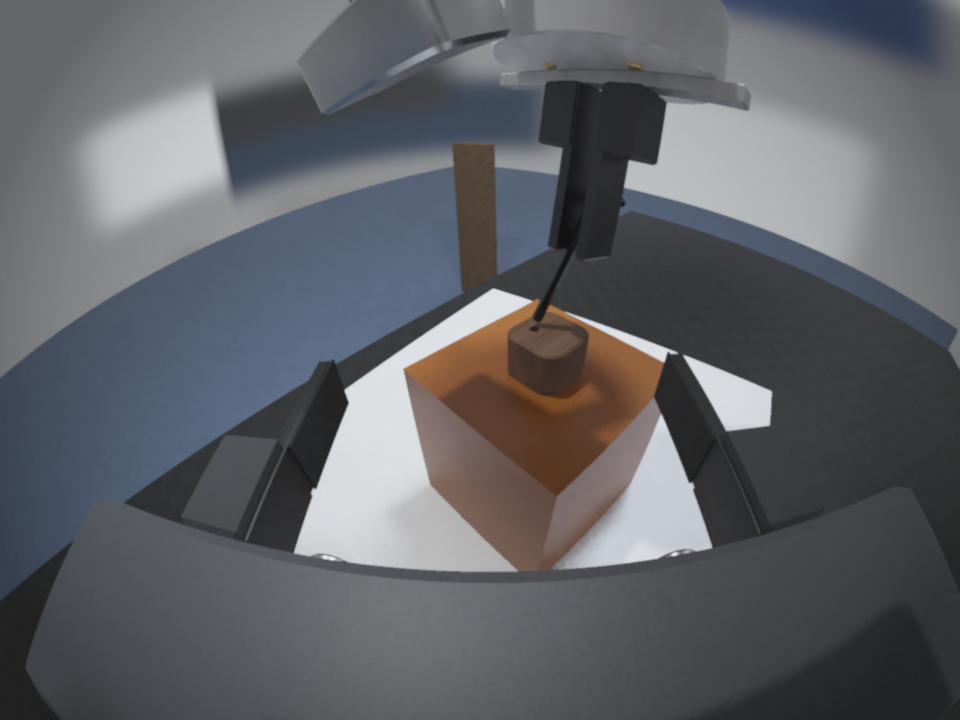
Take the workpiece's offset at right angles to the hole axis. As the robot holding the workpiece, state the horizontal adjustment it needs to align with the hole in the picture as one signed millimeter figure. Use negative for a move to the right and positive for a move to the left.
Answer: +1 mm
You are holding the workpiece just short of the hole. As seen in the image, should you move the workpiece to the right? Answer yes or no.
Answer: No
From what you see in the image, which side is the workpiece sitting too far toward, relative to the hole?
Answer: The right
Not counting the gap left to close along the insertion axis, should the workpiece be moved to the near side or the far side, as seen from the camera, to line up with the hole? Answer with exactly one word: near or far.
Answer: near
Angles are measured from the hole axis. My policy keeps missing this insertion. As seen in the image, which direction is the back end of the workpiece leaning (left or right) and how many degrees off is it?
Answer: Right, 20.2 degrees
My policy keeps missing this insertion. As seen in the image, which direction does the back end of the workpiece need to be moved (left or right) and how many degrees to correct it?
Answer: Left, 20.2 degrees
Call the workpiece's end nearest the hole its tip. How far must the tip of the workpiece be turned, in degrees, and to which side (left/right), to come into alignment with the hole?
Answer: 20.2 degrees, right
